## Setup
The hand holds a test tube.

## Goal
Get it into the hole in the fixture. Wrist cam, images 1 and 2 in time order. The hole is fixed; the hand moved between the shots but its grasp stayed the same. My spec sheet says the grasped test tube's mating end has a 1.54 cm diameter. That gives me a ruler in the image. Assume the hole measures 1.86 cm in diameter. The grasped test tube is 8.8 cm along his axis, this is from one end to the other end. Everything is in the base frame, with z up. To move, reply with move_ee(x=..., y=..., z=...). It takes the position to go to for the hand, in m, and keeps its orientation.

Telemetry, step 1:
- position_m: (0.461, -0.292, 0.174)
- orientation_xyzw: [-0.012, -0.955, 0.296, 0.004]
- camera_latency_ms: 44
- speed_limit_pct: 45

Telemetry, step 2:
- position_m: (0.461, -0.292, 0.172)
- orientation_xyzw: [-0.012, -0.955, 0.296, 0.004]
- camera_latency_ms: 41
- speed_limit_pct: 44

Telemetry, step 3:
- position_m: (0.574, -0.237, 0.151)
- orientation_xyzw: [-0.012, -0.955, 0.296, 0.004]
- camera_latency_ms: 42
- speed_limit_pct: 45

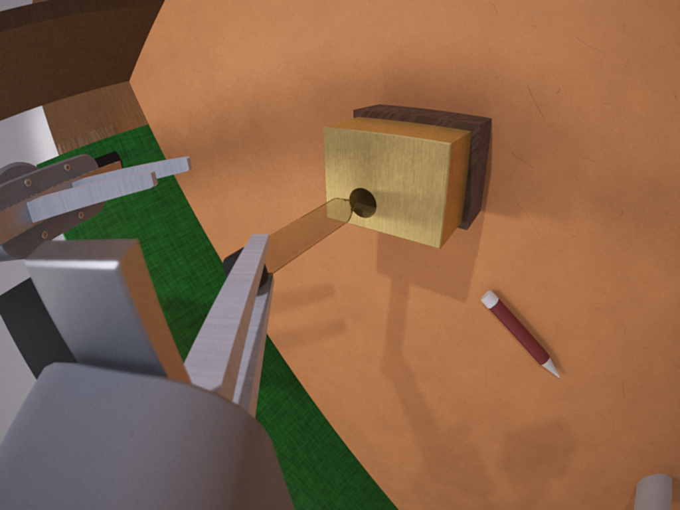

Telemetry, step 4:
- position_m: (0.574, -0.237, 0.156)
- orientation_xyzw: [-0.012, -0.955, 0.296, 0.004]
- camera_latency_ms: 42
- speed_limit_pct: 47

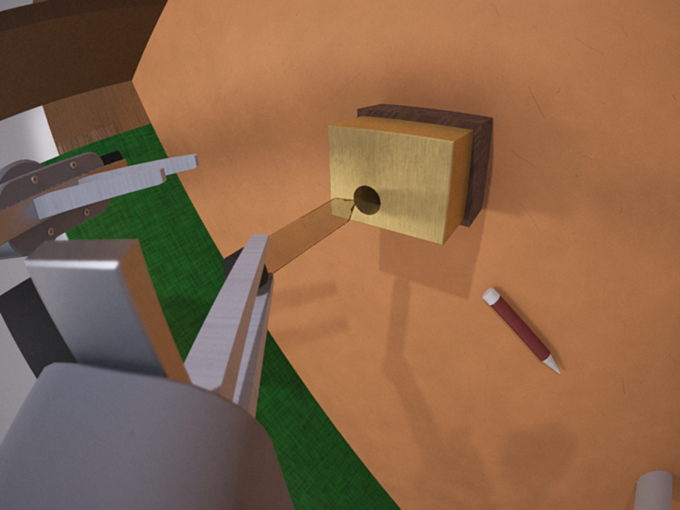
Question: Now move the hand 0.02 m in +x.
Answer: move_ee(x=0.594, y=-0.237, z=0.156)
